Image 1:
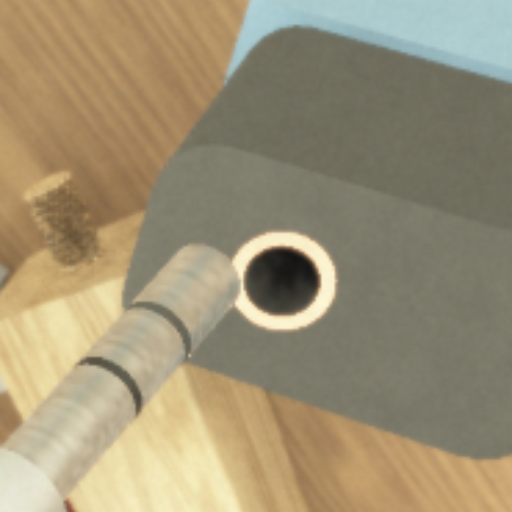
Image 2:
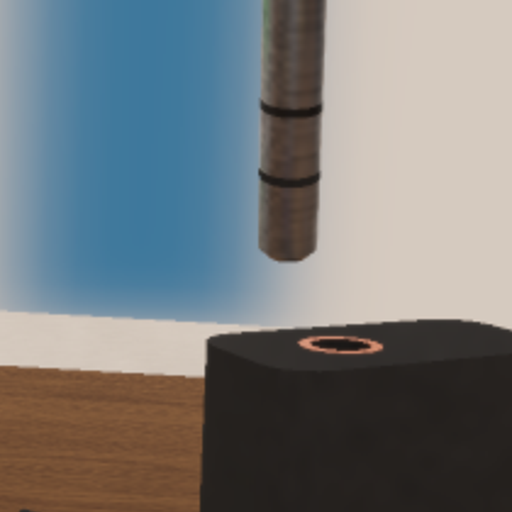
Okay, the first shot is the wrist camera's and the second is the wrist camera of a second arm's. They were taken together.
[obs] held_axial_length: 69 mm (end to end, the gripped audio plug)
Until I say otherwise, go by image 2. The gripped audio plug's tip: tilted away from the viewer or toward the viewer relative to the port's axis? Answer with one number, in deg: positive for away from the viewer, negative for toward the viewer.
19

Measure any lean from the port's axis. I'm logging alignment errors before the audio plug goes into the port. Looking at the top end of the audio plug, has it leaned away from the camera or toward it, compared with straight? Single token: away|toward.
toward

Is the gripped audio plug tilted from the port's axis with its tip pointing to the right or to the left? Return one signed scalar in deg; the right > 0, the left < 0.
1

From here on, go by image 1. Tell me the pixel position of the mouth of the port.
(281, 281)

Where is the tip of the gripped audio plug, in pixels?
(211, 271)

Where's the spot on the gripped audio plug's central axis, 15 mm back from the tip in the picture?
(116, 378)

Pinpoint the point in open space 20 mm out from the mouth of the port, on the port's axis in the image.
(226, 386)

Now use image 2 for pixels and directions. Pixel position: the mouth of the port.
(341, 345)

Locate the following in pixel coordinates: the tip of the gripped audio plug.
(287, 253)

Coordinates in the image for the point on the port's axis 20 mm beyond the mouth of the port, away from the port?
(350, 160)

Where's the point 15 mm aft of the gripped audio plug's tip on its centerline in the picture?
(291, 121)

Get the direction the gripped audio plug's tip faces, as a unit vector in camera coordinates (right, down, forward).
[-0.05, 0.90, 0.43]

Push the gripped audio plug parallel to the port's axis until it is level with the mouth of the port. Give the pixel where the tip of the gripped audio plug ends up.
(283, 341)

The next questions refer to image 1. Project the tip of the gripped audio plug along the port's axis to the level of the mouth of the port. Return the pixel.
(239, 225)
